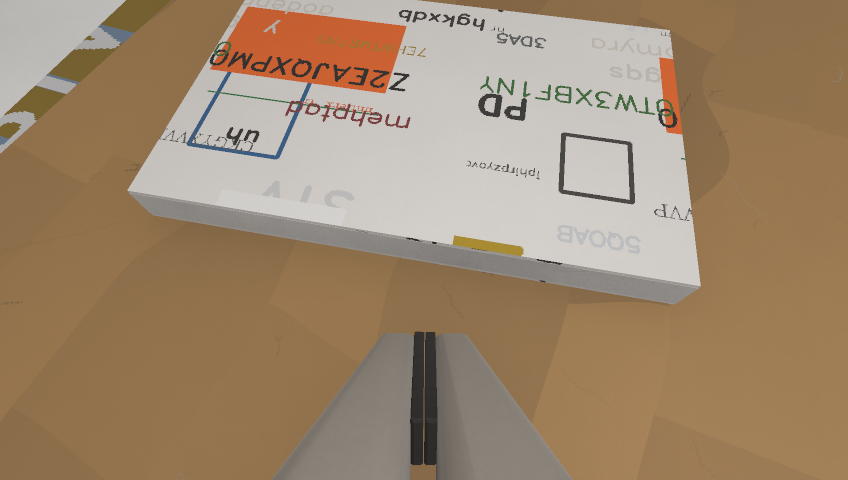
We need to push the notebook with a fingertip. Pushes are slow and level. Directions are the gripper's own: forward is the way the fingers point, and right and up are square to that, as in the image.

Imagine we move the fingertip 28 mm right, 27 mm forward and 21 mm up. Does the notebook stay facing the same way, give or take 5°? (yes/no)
no

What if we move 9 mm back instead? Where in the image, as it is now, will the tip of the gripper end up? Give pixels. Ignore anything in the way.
(424, 381)
